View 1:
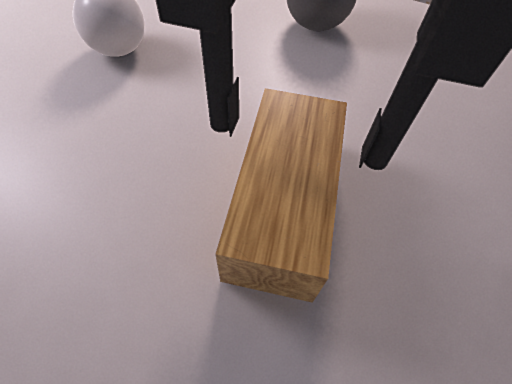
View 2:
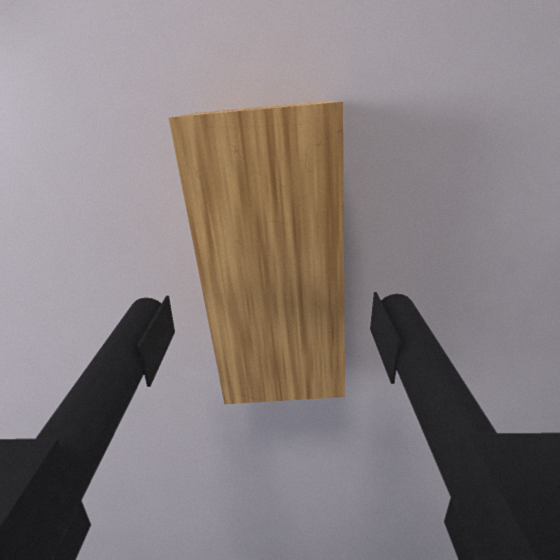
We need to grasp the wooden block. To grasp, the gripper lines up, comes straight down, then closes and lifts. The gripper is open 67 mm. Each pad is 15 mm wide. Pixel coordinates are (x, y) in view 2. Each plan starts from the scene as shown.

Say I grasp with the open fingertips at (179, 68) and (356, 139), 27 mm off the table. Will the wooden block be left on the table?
Yes

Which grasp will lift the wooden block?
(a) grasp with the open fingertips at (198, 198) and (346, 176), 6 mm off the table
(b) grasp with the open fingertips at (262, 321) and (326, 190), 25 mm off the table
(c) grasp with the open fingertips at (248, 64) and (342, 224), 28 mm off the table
(a)

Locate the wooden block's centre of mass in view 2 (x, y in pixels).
(273, 259)
